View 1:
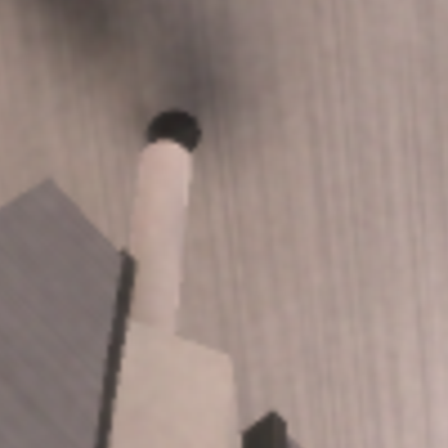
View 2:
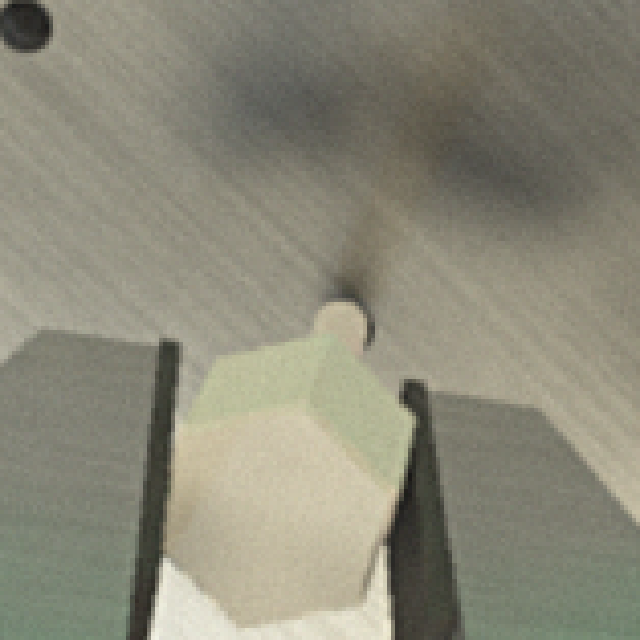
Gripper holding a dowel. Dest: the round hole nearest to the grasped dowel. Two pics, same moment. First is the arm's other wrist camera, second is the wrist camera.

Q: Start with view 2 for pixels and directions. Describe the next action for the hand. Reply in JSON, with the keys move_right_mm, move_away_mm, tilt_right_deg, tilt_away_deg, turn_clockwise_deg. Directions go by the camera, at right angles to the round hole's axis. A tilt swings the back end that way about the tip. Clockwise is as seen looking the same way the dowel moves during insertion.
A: {"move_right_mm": 0.4, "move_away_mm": 1.4, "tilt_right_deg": 1, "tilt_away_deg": 10, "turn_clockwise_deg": 0}
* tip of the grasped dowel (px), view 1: [165, 161]
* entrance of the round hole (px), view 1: [173, 134]
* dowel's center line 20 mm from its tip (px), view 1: [147, 328]
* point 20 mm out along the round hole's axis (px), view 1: [191, 268]
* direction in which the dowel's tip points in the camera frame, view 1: [0.02, -0.45, 0.89]
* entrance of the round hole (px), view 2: [346, 329]
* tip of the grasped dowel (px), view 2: [341, 326]
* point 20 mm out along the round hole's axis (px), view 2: [311, 450]
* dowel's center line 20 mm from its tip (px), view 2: [312, 405]
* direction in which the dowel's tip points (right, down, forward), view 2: [0.13, -0.27, 0.95]
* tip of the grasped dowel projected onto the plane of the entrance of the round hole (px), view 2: [345, 313]
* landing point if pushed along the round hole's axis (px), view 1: [163, 146]
